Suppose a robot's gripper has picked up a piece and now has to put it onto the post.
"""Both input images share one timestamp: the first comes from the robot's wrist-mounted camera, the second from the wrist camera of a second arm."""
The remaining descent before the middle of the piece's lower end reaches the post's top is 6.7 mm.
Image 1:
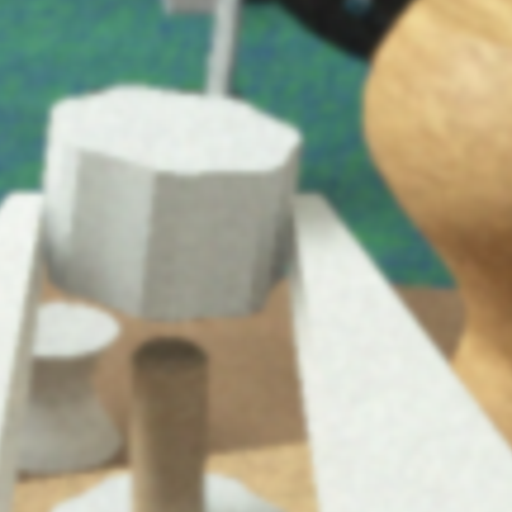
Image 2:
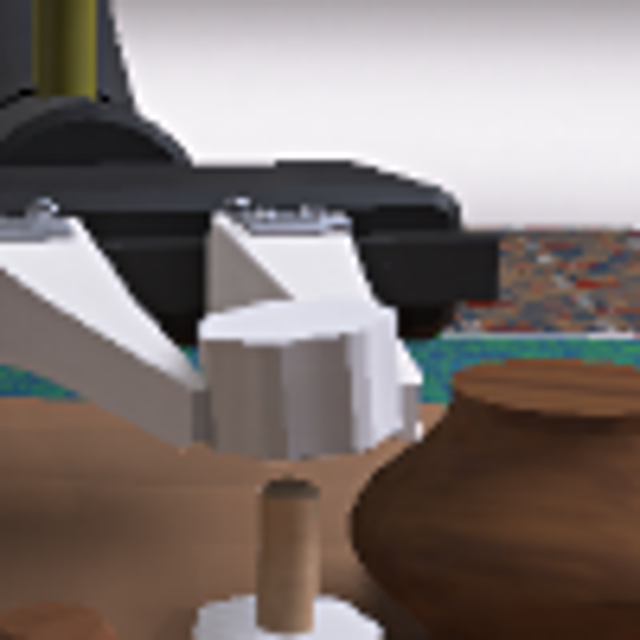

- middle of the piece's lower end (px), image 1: (159, 271)
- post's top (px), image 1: (168, 348)
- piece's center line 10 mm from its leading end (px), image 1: (171, 170)
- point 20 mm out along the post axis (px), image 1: (168, 141)
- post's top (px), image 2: (289, 484)
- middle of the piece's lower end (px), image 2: (302, 434)
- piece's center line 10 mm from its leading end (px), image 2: (296, 353)
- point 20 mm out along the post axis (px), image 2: (295, 321)
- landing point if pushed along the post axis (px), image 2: (300, 489)
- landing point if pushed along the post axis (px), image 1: (159, 339)
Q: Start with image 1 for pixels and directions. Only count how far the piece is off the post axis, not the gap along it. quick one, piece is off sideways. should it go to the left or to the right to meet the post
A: to the right
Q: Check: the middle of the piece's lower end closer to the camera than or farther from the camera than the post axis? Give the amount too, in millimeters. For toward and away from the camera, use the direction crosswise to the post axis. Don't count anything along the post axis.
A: farther, 2.0 mm
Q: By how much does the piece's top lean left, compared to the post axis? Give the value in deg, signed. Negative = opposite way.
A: -6
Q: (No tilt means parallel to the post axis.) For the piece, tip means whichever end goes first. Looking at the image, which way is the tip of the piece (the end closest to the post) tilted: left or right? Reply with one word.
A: left
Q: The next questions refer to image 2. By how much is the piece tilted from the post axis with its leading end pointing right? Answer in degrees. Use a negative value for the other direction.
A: +6
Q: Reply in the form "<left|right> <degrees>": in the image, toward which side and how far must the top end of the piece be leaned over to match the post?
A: right 6
